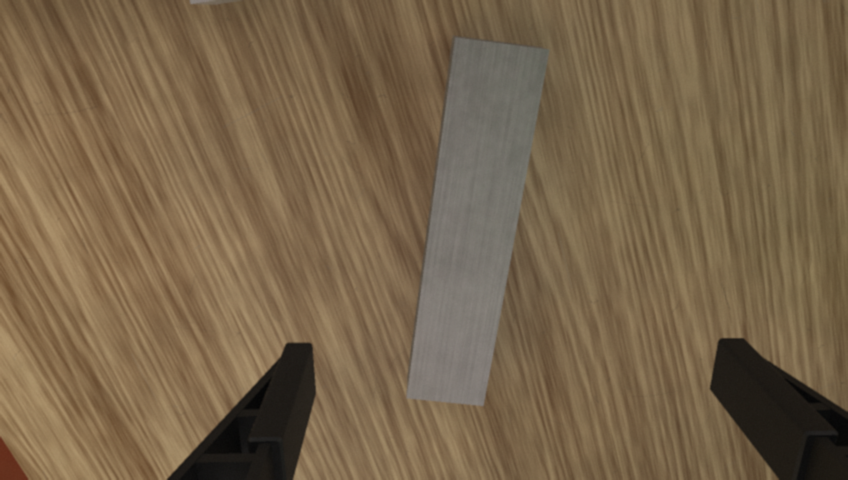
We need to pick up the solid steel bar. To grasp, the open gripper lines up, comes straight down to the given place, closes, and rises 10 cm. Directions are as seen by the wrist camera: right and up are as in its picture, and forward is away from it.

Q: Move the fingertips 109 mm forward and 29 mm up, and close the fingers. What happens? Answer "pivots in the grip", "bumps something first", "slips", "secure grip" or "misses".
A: secure grip
